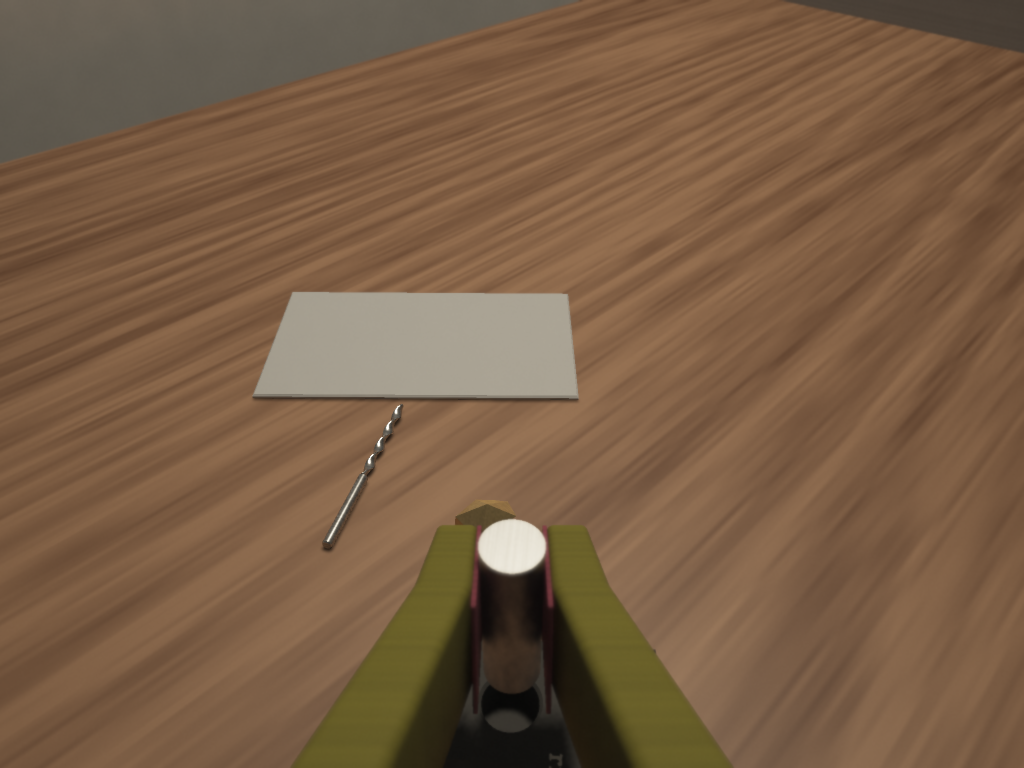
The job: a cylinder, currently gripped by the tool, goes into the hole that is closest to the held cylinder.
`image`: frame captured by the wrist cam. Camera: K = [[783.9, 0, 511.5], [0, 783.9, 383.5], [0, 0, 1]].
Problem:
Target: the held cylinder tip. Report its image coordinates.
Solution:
(512, 666)
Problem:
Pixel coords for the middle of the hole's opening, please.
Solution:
(510, 702)
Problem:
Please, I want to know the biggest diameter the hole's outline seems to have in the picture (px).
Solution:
59 px
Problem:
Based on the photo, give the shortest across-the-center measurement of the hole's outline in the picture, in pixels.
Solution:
56 px
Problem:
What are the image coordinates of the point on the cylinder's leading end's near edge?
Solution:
(511, 693)
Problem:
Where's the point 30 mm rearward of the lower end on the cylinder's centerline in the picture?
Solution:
(512, 570)
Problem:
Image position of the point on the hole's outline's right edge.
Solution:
(539, 702)
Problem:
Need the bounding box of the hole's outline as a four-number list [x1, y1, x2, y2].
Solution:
[480, 674, 539, 730]
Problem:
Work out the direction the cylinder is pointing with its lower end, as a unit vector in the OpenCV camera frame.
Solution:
[0.00, 0.77, 0.64]
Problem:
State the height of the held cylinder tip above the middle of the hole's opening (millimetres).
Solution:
13.9 mm
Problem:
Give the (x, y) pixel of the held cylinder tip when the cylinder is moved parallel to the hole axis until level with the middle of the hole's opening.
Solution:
(511, 703)
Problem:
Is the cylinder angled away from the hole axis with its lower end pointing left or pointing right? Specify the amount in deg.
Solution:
right, 0.5 degrees
